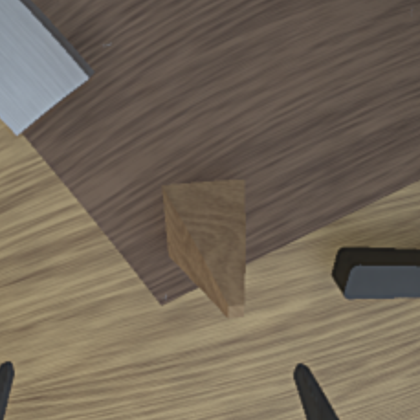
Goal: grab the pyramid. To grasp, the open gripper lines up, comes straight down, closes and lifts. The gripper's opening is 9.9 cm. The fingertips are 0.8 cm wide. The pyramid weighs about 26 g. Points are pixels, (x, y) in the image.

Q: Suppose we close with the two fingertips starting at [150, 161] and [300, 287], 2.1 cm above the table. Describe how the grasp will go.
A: It slips out as the fingers close.
